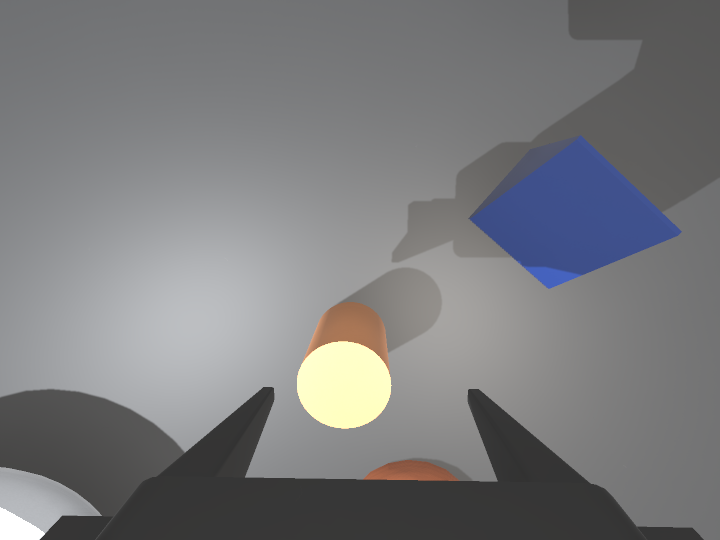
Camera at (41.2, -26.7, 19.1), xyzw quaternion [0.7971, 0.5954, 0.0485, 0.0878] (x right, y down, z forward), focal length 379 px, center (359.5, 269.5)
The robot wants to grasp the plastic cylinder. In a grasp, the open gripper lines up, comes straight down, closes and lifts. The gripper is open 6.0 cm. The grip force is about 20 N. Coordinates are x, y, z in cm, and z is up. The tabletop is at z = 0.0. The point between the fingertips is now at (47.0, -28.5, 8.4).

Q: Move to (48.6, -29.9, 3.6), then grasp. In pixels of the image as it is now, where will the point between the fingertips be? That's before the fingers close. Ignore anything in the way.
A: (348, 377)

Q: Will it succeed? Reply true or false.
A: true

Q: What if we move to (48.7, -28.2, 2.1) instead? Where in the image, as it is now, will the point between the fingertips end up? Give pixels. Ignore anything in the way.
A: (384, 355)

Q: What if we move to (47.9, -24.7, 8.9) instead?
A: (502, 399)

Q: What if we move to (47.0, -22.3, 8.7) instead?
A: (575, 346)

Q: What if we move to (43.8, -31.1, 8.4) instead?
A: (257, 321)

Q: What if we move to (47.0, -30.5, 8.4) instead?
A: (307, 410)

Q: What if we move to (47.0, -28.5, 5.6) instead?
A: (370, 356)

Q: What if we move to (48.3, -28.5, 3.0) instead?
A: (378, 358)

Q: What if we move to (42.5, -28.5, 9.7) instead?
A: (320, 266)
